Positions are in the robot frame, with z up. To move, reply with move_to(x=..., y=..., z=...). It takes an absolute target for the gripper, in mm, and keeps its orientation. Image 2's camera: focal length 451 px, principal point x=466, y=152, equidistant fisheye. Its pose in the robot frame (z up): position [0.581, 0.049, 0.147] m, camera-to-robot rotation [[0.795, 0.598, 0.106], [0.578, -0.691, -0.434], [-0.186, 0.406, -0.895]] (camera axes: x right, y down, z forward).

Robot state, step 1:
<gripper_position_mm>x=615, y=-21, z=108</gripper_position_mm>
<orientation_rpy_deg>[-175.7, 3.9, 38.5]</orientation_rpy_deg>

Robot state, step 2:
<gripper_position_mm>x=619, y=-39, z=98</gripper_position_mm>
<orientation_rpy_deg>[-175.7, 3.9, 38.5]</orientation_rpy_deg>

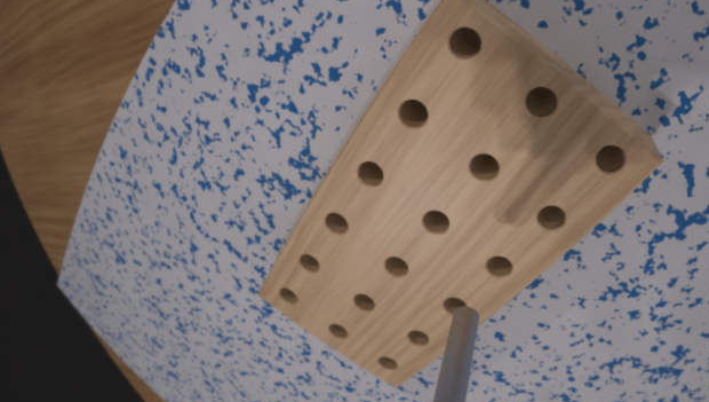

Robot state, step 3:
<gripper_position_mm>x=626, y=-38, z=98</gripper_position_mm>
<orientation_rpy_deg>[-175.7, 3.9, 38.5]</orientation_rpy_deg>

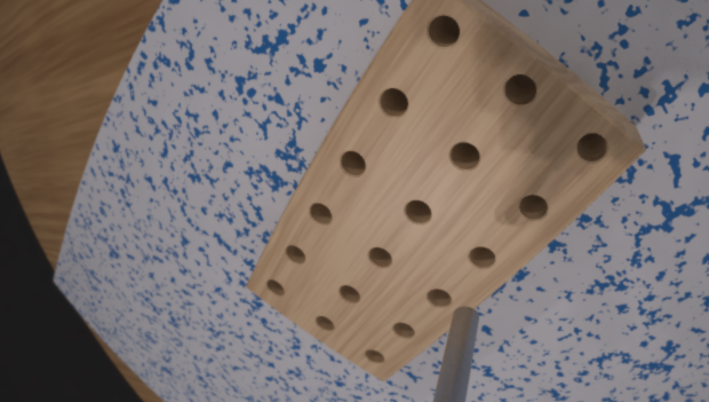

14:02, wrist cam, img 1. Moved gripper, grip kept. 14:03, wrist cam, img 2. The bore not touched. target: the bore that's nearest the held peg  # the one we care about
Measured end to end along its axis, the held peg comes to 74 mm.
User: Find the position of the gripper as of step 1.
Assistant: x=615, y=-21, z=108

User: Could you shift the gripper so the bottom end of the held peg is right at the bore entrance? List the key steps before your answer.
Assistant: Now at x=626, y=-38, z=98
Move by x=1, y=-1, z=-30
x: 626 + 1 = 627
y: -38 - 1 = -39
z: 98 - 30 = 68
=> move_to(x=627, y=-39, z=68)

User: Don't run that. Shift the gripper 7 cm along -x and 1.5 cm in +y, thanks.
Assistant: move_to(x=556, y=-23, z=98)
